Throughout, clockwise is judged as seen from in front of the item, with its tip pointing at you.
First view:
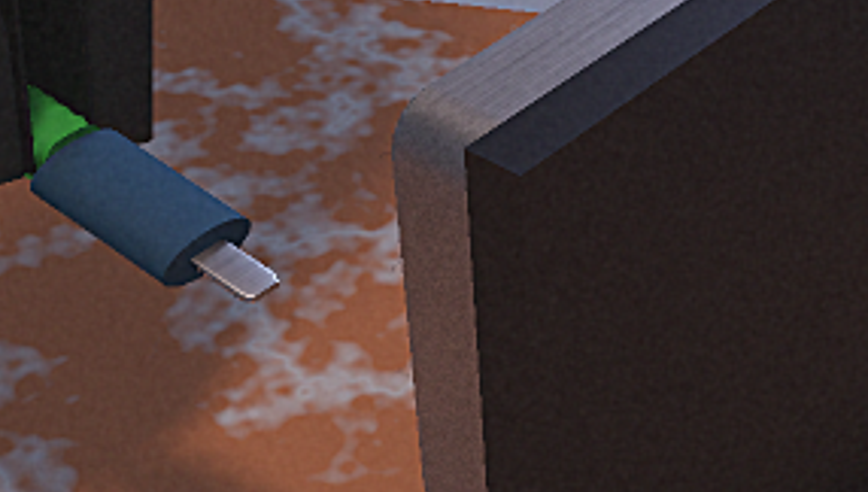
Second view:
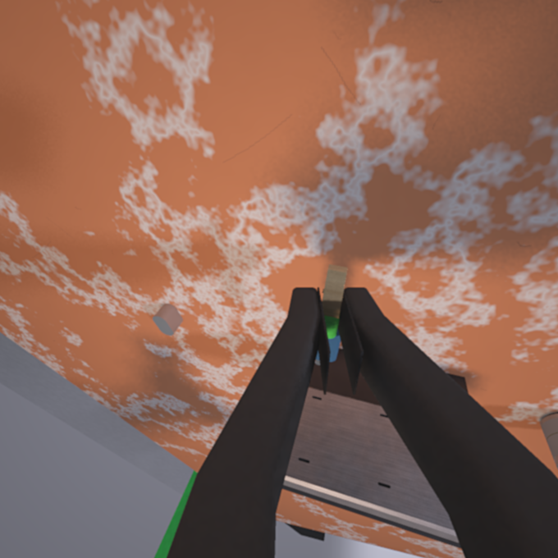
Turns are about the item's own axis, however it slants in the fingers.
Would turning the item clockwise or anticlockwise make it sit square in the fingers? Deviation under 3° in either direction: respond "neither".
Clockwise
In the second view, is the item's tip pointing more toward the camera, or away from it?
Away
